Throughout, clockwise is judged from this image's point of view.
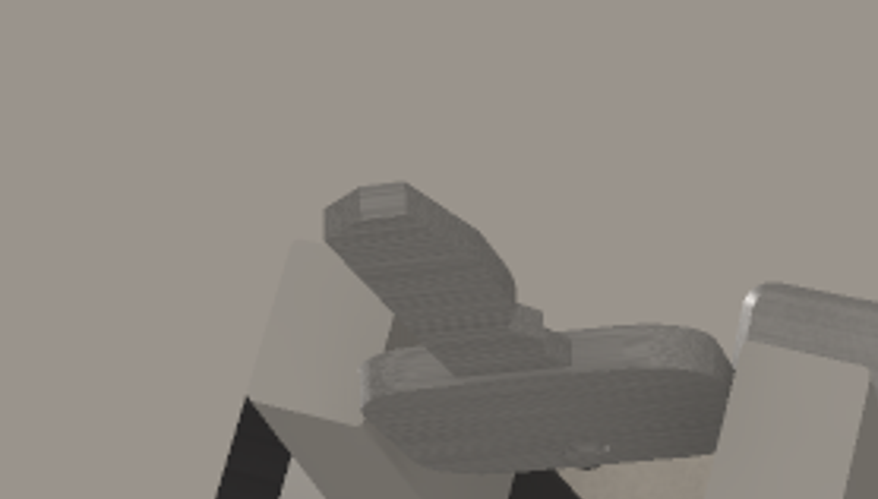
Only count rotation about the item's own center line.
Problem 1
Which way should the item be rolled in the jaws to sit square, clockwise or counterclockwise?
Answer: Clockwise
